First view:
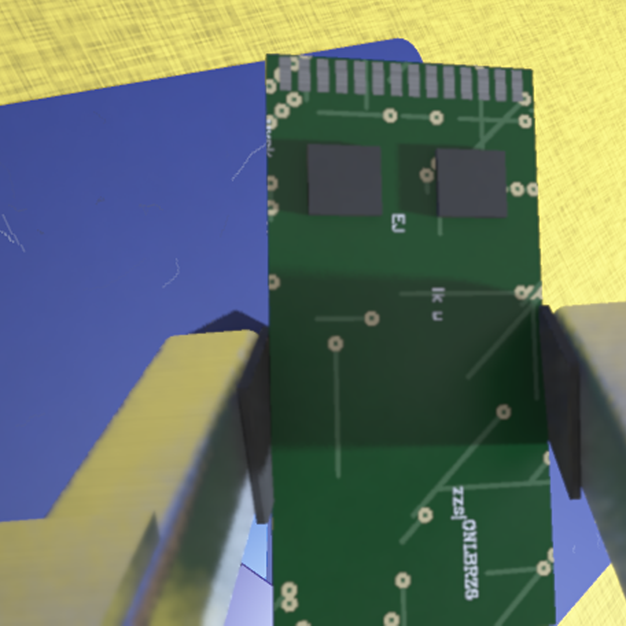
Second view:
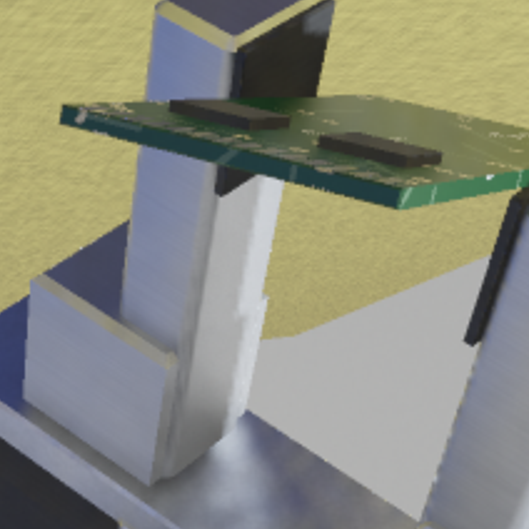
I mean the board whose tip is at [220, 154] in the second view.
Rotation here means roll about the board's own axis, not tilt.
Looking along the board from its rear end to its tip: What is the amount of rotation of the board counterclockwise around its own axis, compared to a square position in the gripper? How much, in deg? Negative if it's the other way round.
-14
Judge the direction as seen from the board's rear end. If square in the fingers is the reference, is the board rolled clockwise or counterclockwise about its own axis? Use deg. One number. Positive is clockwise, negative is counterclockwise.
+14
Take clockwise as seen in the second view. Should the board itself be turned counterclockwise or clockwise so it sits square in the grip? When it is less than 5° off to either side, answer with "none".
clockwise
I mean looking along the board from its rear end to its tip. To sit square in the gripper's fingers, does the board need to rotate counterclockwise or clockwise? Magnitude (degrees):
counterclockwise, 14°
